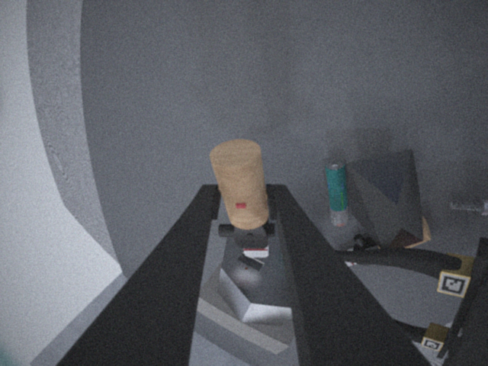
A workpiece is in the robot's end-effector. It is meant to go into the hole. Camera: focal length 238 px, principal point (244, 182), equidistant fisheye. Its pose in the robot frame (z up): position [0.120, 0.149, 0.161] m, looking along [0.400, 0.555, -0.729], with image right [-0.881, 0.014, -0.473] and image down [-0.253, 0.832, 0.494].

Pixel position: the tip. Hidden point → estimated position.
(257, 254)
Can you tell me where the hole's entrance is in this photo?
(250, 261)
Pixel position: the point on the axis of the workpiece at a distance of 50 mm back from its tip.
(247, 208)
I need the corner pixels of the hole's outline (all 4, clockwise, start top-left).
(242, 252), (263, 263), (259, 271), (237, 259)
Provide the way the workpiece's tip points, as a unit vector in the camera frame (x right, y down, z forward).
[0.15, 0.70, 0.70]
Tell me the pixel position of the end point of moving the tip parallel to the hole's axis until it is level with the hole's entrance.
(254, 262)
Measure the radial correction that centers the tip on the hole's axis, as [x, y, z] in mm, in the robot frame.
[2.5, -0.5, 1.2]
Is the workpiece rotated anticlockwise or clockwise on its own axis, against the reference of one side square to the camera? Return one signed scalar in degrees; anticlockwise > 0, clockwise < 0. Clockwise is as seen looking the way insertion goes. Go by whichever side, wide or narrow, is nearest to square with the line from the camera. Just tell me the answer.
-15
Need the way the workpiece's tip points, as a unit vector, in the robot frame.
[-0.03, 0.97, -0.23]
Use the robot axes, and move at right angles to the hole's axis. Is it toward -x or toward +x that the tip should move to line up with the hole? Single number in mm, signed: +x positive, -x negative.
2.5
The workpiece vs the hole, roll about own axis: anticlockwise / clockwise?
Anticlockwise
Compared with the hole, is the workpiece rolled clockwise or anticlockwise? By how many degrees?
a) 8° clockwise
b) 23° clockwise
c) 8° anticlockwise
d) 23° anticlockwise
d
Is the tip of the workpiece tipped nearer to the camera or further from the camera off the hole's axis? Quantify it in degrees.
Further, 11°
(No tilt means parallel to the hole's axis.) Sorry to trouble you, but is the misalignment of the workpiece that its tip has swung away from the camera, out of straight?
Yes
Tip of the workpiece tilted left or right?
Right
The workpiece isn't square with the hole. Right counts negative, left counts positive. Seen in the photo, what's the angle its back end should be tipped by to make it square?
-15°
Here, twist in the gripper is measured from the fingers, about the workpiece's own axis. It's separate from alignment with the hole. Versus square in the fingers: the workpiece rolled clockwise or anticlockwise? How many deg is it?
Clockwise, 5°
